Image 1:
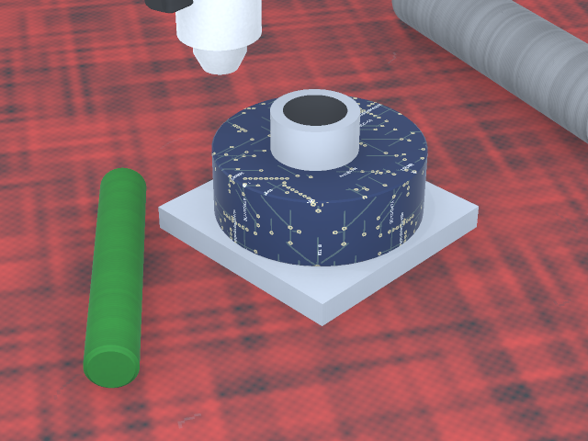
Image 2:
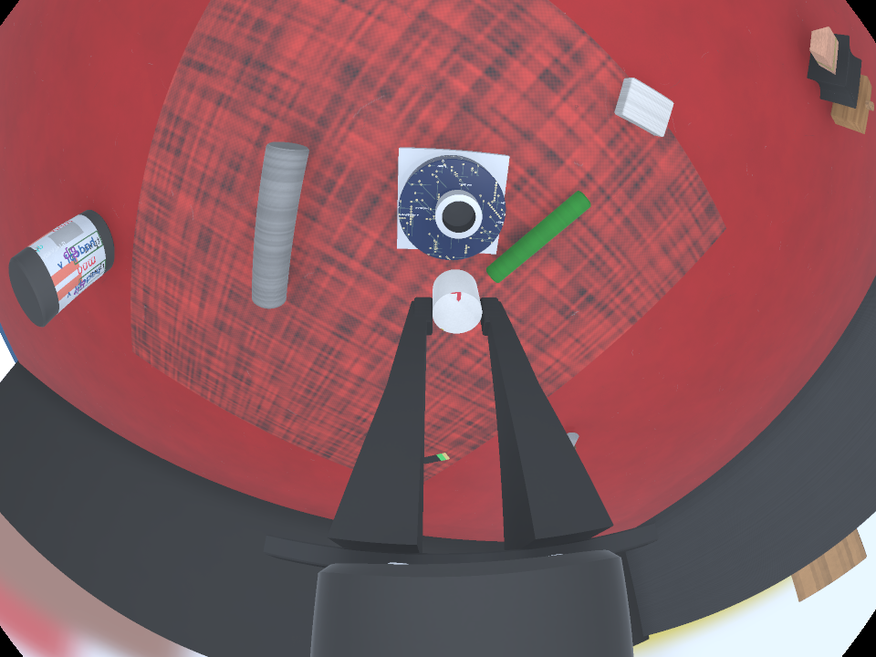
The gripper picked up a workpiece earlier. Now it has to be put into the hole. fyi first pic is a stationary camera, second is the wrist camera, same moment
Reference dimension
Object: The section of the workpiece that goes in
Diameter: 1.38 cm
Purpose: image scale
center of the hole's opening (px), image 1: (315, 110)
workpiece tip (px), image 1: (220, 66)
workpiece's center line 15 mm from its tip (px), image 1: (218, 12)
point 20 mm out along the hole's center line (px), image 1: (316, 34)
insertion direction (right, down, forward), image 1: [0.00, 0.83, 0.55]
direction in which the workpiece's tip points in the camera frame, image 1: [0.00, 0.83, 0.55]
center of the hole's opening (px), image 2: (458, 217)
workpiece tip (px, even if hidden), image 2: (454, 279)
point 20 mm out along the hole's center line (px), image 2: (461, 231)
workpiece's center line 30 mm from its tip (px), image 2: (457, 312)
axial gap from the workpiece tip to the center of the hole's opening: 0.2 mm
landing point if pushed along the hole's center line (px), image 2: (454, 279)
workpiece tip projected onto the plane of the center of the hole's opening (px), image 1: (220, 67)
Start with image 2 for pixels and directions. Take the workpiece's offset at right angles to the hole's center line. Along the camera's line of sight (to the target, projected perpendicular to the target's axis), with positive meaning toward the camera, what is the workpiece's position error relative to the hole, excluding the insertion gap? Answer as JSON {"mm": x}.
{"mm": -32.6}
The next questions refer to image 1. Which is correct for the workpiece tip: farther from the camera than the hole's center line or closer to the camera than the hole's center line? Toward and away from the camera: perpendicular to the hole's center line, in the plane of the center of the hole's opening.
farther
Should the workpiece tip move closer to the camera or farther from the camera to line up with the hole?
closer
